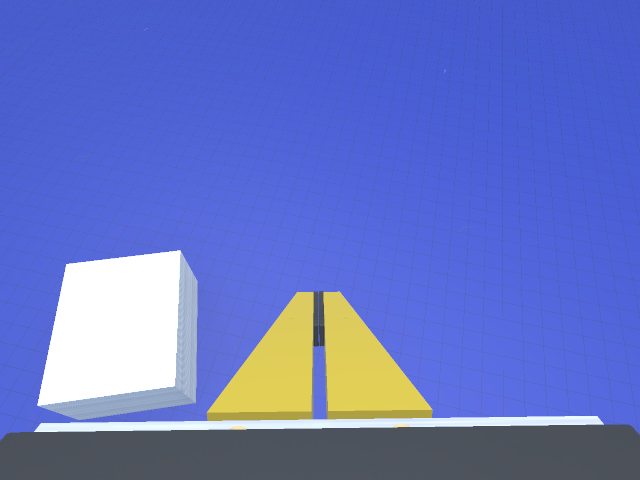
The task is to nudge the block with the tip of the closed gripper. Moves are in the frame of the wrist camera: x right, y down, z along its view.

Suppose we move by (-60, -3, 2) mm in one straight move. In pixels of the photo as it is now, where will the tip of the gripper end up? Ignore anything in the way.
(163, 291)

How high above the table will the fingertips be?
19 mm

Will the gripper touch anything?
Yes

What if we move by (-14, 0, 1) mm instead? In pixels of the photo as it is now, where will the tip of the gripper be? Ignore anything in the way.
(282, 300)

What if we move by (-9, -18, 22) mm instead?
(297, 252)

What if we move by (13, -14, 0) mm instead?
(352, 262)

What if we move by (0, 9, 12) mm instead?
(318, 318)
